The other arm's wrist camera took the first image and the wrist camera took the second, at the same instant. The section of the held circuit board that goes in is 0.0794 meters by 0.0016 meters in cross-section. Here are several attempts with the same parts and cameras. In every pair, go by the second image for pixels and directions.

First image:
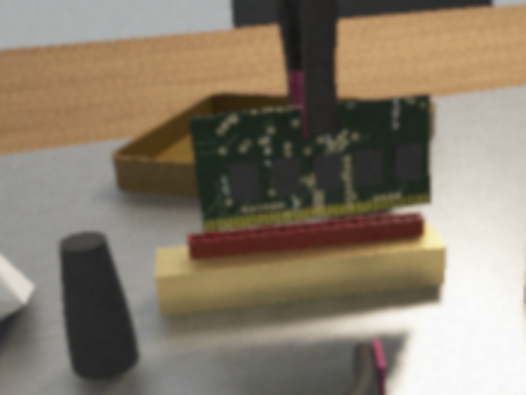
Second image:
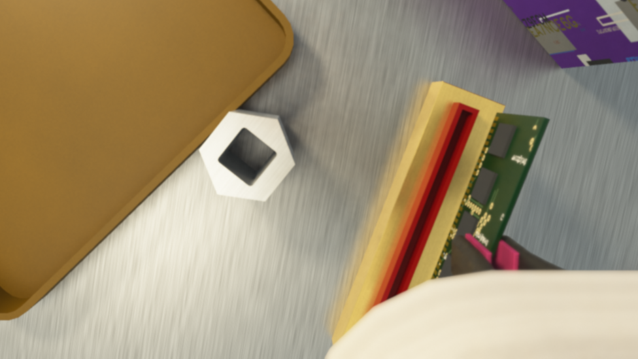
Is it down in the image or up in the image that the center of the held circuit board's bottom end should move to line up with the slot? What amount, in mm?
0 mm

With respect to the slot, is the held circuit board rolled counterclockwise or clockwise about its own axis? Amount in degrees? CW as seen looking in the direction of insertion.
Counterclockwise, 0.9 degrees

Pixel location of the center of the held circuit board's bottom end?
(452, 230)

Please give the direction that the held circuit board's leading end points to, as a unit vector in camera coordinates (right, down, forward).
[0.00, -0.13, 0.99]

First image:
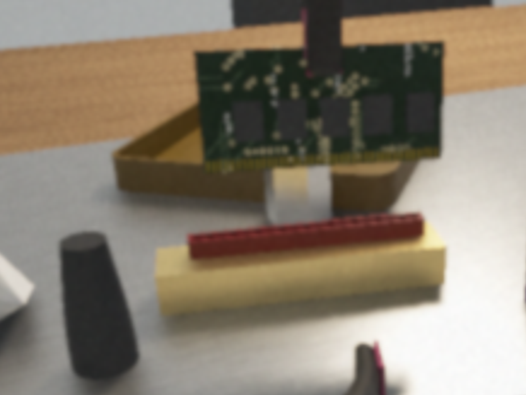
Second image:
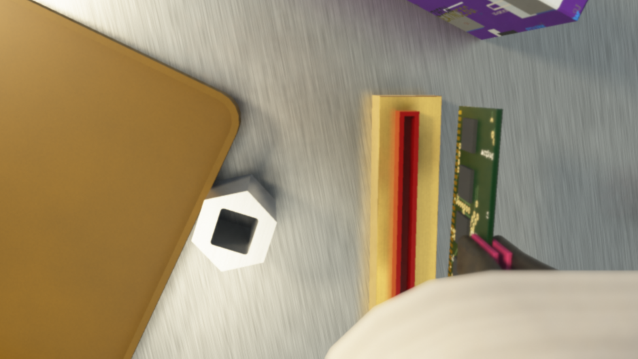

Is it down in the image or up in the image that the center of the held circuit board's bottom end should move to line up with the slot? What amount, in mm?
Down, 6 mm

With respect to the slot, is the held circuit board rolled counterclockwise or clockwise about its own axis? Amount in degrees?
Clockwise, 2.0 degrees

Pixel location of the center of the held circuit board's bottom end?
(453, 230)

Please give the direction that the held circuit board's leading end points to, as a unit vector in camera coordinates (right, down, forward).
[0.00, -0.13, 0.99]

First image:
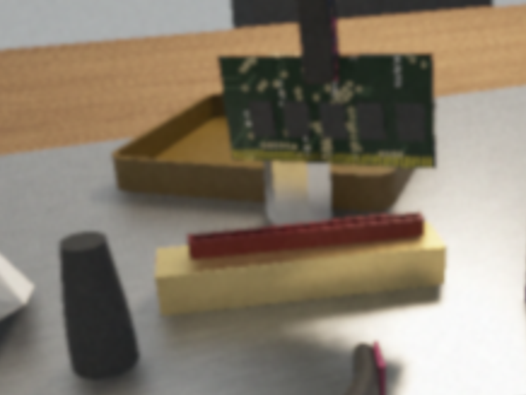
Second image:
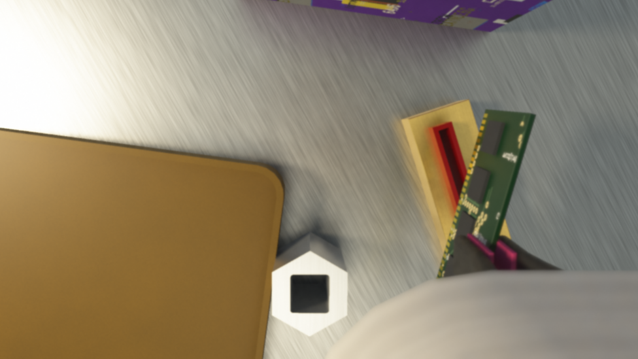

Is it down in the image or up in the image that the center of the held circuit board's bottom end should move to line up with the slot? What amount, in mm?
Down, 6 mm

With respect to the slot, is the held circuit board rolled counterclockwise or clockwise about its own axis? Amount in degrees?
Clockwise, 32.4 degrees

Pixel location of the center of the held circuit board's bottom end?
(452, 230)

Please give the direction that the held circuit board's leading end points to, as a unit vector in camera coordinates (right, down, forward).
[0.00, -0.13, 0.99]

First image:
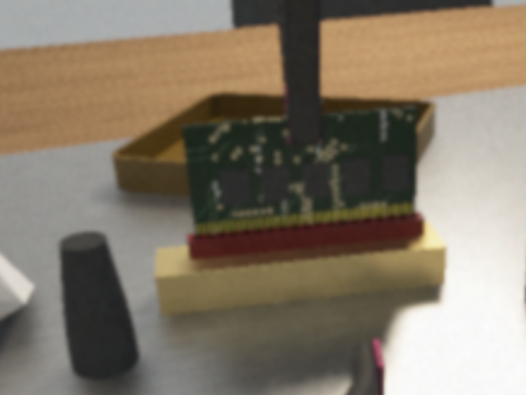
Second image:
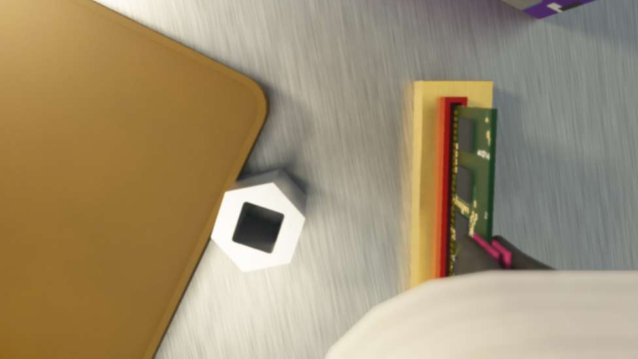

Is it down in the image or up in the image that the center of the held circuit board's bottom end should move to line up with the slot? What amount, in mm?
0 mm

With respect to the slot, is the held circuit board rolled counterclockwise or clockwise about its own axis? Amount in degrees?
0.0 degrees

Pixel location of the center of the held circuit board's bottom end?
(453, 230)

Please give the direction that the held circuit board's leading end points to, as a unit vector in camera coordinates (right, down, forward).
[0.00, -0.13, 0.99]

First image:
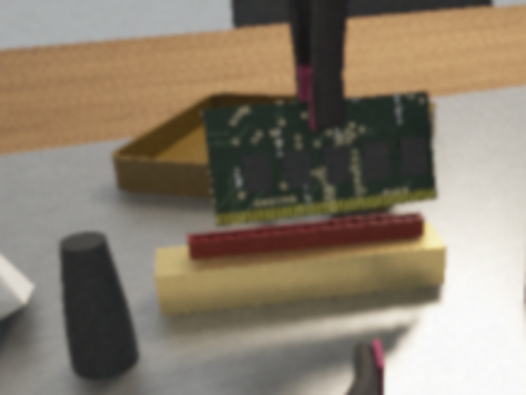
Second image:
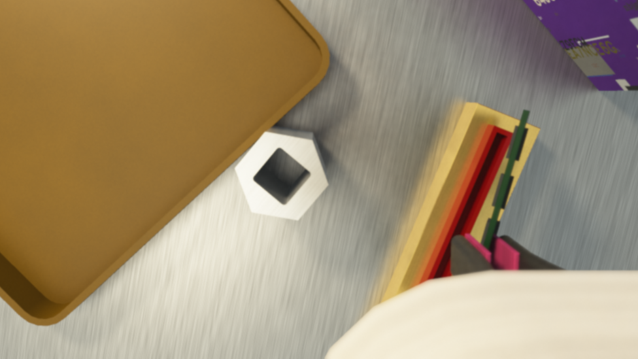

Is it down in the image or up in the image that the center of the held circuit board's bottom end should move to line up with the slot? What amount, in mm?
Down, 4 mm

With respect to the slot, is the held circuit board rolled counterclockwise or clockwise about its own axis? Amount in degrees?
Counterclockwise, 7.2 degrees

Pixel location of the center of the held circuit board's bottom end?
(487, 241)

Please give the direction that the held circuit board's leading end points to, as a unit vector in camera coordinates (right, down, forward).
[0.32, -0.02, 0.95]
